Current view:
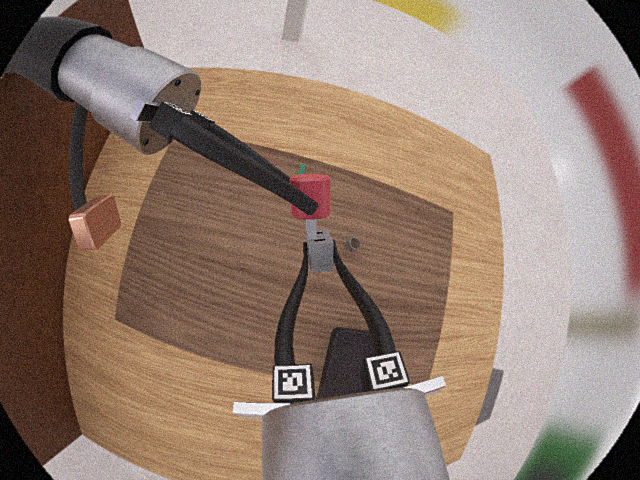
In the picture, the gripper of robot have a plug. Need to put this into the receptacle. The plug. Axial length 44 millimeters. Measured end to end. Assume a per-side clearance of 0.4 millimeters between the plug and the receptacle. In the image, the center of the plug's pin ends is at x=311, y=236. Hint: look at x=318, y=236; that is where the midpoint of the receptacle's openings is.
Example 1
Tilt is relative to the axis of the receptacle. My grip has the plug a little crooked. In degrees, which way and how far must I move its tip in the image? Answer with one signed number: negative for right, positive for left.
-3°
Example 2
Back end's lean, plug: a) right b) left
a
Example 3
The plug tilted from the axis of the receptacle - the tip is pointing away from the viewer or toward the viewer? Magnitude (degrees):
toward, 2°
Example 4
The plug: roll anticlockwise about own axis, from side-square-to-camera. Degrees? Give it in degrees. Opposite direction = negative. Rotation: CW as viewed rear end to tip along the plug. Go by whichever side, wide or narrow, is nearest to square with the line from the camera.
5
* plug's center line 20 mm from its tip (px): x=310, y=210
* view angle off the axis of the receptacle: 65°
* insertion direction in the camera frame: [0.05, 0.90, 0.43]
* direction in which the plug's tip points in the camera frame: [0.01, 0.91, 0.40]
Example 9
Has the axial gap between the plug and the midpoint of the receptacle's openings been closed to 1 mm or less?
yes
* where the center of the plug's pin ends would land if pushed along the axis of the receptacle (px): x=311, y=237
